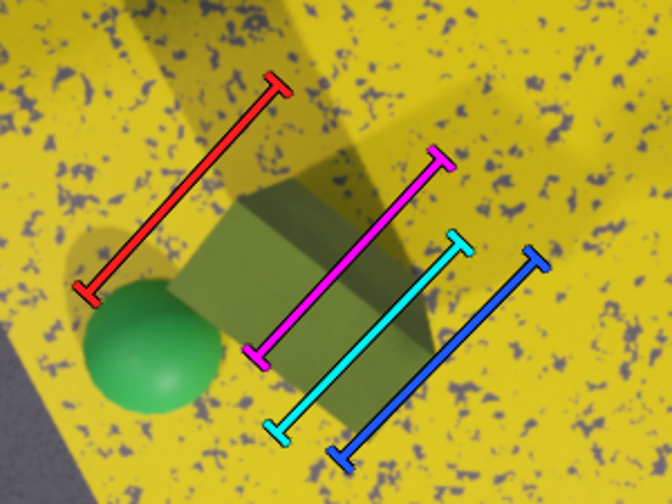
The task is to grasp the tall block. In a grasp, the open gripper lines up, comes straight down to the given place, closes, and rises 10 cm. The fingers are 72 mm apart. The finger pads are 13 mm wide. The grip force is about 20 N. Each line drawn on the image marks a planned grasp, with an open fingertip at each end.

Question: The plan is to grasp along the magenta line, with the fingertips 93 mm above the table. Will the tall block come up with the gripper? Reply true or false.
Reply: true
